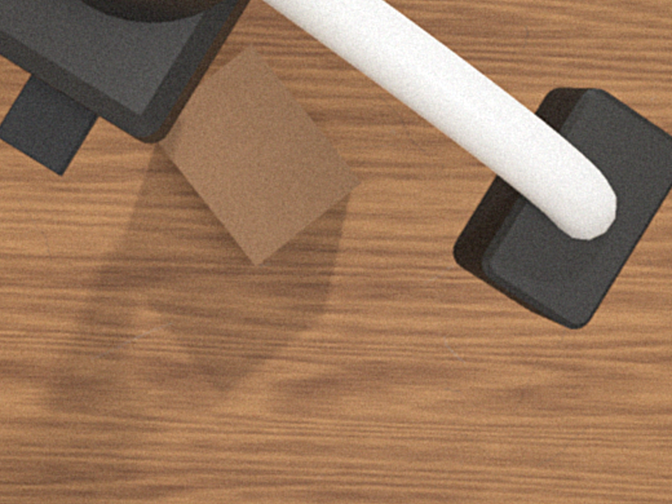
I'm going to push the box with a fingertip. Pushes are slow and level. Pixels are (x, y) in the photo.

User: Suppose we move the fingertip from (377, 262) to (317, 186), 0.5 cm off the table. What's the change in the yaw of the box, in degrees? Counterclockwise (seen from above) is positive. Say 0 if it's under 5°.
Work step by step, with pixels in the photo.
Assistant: In the photo, it goes mostly up.
The center of mass is at (254, 159).
The push's line passes right of the center of mass.
Pushing up, right of the center of mass, turns it counterclockwise.
Answer: 18
